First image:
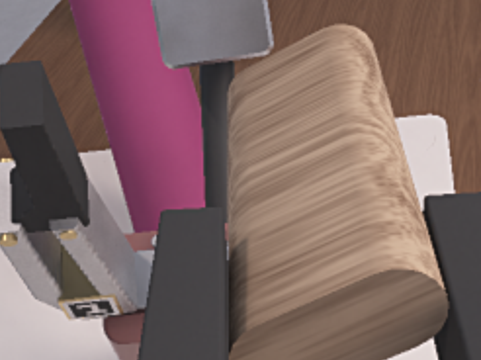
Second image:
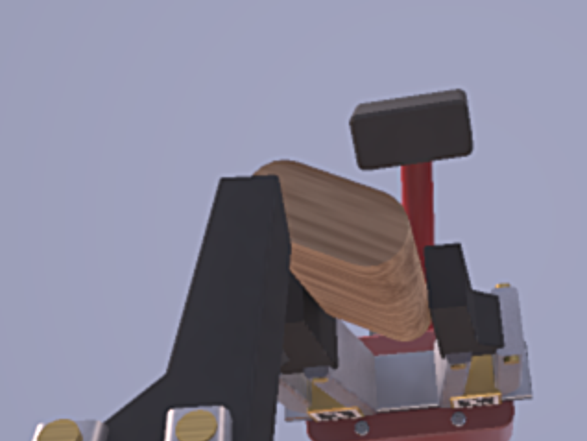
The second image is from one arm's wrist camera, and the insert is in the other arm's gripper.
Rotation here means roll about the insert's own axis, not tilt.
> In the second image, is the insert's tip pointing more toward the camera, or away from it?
toward
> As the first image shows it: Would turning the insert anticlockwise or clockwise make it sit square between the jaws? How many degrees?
26 degrees clockwise
